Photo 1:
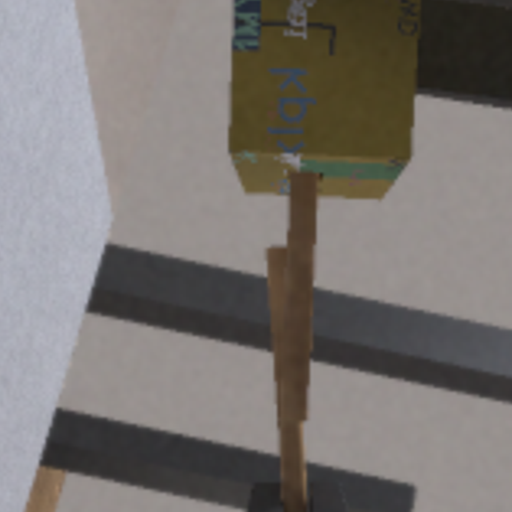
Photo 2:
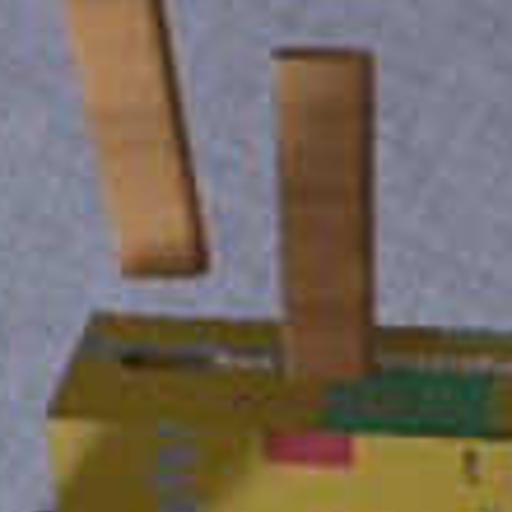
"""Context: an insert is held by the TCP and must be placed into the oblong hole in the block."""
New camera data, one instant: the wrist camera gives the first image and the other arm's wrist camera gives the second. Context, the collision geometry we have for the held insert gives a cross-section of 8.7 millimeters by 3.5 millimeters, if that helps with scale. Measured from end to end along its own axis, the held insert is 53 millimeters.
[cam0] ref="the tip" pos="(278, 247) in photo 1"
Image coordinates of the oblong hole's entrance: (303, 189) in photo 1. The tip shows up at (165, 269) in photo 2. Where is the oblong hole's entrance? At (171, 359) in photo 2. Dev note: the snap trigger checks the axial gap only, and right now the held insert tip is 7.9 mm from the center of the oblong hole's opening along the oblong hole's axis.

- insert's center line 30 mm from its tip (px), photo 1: (292, 460)
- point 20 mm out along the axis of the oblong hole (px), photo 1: (296, 336)
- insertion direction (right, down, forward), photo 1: [0.05, -0.99, -0.13]
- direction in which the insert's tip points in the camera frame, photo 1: [-0.06, -0.98, -0.20]
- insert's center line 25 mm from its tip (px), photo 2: (115, 19)
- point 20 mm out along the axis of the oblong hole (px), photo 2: (155, 162)
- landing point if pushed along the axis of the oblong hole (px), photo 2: (171, 342)
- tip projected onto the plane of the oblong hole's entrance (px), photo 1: (281, 188)

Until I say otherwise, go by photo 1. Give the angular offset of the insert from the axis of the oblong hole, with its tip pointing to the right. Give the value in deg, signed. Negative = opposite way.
-6

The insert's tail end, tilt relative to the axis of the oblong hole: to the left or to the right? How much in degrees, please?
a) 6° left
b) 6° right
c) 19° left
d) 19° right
b

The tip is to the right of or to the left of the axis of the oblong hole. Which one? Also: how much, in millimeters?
left, 3.0 mm

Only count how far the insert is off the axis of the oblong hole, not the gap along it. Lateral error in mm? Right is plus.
-3.0 mm

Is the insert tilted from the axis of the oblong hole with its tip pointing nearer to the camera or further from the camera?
nearer

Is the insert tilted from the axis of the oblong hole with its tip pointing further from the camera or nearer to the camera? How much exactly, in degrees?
nearer, 4°

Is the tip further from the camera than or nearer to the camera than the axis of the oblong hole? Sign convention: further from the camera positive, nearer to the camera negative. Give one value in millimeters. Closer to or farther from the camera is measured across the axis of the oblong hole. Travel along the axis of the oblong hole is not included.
0.6
